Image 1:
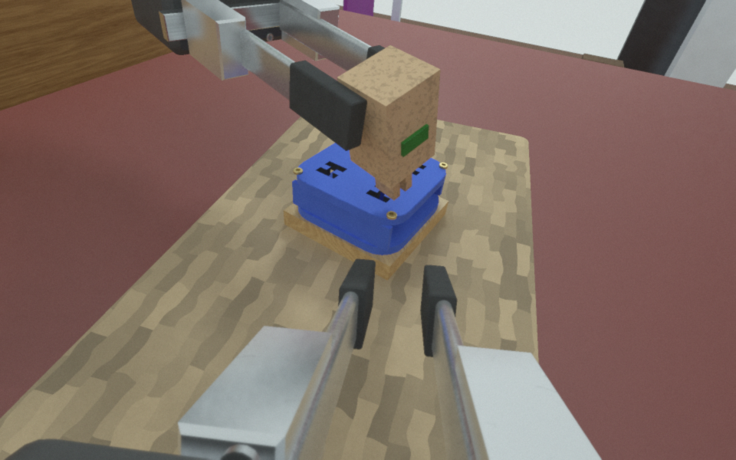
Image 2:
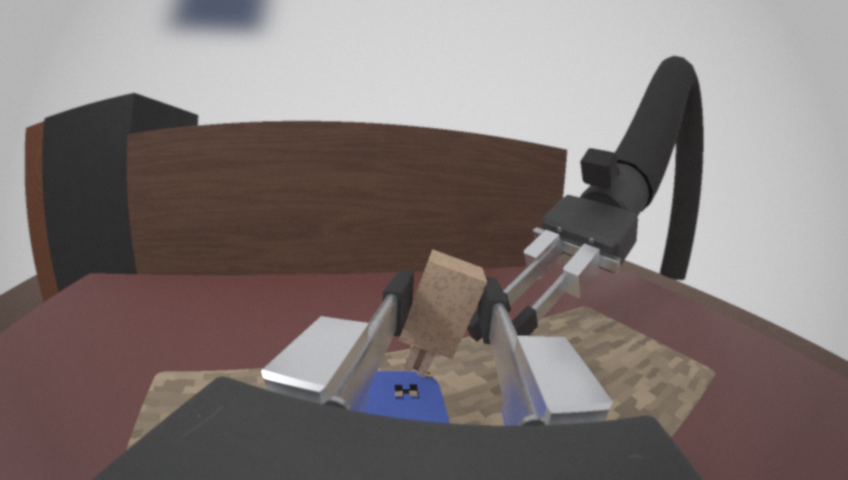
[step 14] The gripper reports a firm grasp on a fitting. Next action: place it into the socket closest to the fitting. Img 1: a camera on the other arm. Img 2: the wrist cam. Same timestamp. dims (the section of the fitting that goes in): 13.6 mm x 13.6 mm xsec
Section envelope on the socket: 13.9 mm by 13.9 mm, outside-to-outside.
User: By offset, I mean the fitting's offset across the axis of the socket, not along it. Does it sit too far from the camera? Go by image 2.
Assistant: Yes.
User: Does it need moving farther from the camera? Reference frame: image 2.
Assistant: No.
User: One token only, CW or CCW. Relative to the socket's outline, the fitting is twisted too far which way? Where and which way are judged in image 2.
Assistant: CW
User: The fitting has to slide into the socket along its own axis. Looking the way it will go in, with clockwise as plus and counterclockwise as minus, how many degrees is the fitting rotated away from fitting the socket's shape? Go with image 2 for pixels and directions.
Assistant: +13°
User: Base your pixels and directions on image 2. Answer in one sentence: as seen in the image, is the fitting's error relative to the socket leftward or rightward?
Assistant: Its error is rightward.
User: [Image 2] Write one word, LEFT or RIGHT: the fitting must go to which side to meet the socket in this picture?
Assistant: LEFT
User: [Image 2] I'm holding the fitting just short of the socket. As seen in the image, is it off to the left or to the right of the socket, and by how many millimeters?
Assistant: To the right, 4.3 mm
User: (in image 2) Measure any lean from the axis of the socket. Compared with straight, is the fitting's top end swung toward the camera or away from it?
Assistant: The top end is swung away from the camera.
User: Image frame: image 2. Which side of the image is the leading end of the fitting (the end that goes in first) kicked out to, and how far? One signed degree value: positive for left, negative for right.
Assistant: 16°
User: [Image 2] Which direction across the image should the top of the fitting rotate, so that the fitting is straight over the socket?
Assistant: Left
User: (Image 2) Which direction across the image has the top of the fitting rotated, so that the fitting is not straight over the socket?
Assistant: Right
